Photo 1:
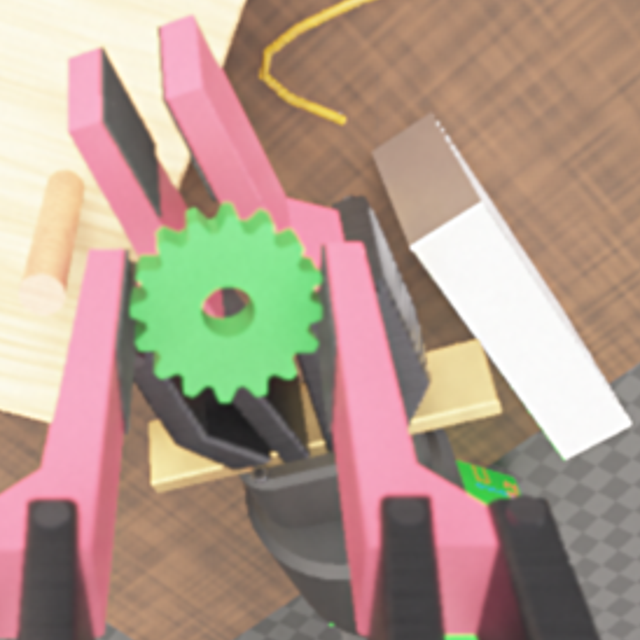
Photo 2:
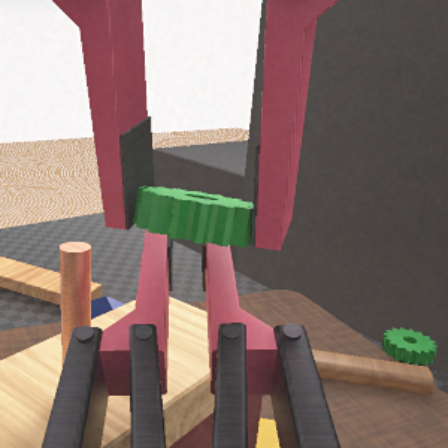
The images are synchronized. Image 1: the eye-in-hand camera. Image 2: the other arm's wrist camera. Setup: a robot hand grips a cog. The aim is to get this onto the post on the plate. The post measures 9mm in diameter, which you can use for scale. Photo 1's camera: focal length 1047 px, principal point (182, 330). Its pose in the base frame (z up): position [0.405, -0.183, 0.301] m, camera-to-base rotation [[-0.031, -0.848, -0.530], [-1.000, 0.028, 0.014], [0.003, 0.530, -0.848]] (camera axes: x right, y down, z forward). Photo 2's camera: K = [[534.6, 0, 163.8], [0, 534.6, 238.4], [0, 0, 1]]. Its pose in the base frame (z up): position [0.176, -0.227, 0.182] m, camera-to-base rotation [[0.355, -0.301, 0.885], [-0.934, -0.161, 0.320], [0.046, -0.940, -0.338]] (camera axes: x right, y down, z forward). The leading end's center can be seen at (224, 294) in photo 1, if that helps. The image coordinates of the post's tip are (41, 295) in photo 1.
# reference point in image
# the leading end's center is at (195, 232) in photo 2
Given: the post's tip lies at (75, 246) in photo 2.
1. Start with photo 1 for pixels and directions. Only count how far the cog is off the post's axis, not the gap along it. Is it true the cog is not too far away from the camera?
Yes
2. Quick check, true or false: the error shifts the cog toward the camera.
True
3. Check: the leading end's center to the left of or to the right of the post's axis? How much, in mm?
Right, 34 mm
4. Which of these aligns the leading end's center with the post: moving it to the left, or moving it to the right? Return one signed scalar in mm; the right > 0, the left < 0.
-34
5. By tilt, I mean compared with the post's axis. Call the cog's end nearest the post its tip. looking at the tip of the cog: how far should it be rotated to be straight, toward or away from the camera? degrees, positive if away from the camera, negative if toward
-11.5°
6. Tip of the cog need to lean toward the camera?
Yes
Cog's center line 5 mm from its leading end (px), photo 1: (226, 302)
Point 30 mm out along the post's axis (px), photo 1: (21, 384)
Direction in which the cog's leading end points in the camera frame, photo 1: [-0.04, -0.35, 0.94]
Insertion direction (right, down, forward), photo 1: [0.00, -0.53, 0.85]
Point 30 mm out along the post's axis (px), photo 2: (74, 144)
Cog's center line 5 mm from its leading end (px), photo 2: (198, 214)
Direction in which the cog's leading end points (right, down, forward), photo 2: [-0.15, 0.97, 0.17]
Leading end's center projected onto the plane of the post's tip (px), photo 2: (193, 262)
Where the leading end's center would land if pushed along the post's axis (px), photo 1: (222, 270)
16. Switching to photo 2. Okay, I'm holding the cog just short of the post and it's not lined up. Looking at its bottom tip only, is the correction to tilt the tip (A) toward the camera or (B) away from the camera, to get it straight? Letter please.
B
